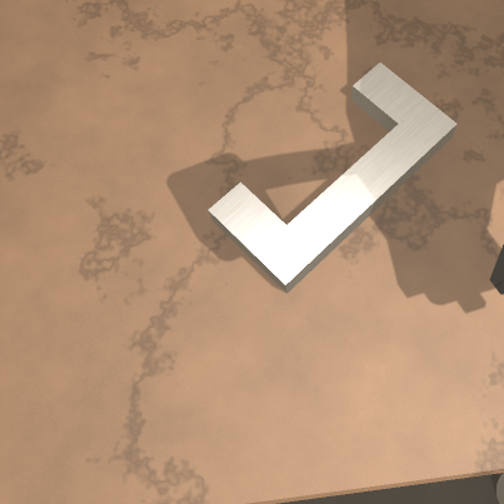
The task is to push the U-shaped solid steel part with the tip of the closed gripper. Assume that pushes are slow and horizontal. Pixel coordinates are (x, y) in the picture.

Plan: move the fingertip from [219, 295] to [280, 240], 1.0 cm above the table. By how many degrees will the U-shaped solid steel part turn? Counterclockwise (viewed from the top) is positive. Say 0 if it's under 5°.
0
